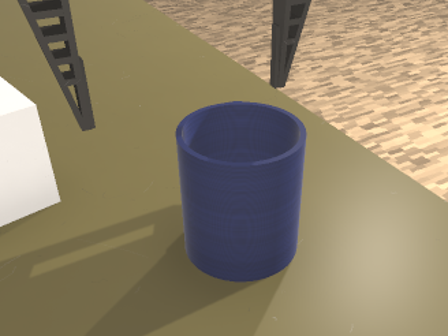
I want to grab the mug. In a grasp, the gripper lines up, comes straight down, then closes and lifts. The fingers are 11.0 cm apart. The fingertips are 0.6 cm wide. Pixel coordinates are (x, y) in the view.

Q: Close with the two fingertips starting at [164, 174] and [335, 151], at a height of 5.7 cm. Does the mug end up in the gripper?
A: Yes
